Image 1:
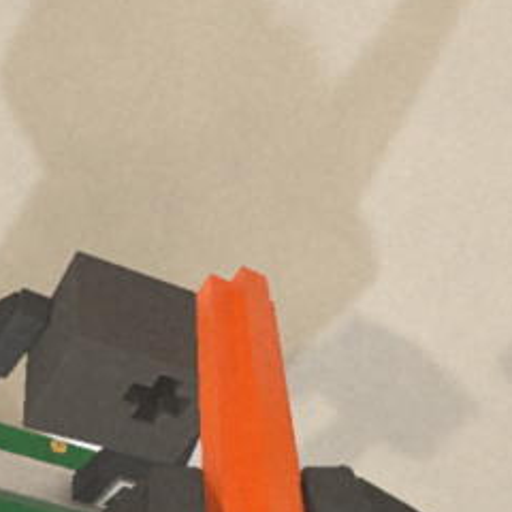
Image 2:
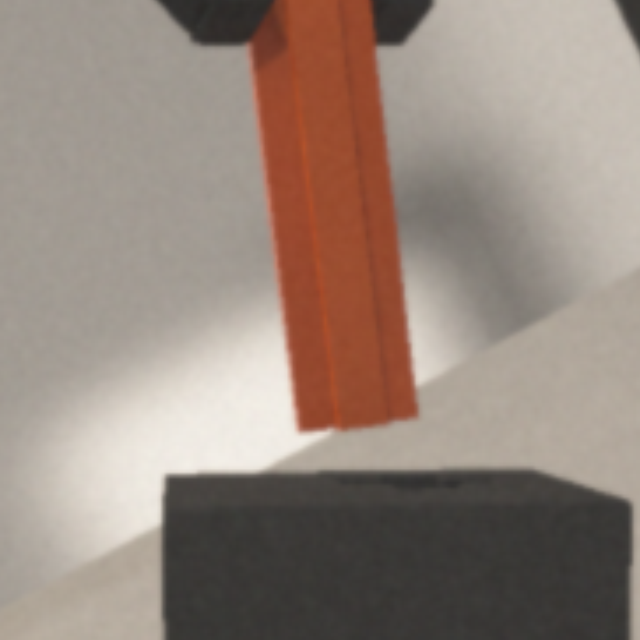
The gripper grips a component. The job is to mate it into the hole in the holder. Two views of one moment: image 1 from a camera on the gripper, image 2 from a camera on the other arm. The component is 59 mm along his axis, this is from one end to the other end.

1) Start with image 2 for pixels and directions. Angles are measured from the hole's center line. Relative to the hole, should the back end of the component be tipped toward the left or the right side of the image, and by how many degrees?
Toward the right side, 7 degrees
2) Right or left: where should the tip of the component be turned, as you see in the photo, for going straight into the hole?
left
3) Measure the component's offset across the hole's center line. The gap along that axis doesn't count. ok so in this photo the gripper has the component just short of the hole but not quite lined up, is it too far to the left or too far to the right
too far to the left
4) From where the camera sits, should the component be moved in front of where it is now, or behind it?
in front
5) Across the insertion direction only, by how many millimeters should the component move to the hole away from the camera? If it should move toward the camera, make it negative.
-33 mm
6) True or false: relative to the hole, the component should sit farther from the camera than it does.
False
